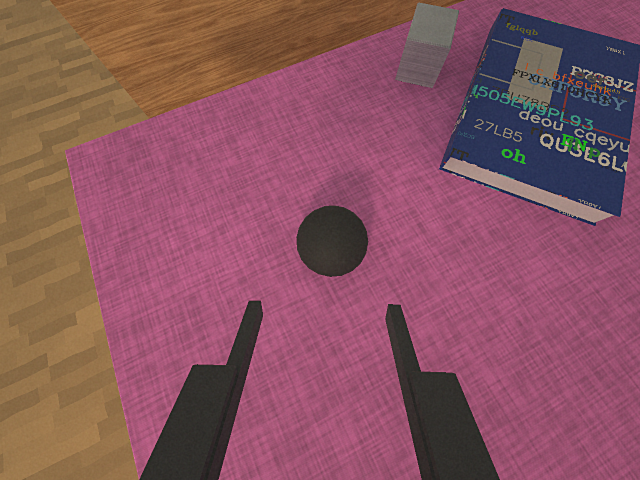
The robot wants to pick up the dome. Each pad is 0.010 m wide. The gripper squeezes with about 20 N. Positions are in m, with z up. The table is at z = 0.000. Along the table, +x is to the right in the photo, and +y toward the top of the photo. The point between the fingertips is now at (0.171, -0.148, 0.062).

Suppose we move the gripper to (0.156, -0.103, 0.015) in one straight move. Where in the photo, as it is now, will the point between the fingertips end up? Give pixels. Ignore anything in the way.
(303, 249)

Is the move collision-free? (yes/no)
no

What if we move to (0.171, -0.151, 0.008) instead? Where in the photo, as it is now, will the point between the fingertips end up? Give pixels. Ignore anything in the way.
(324, 318)
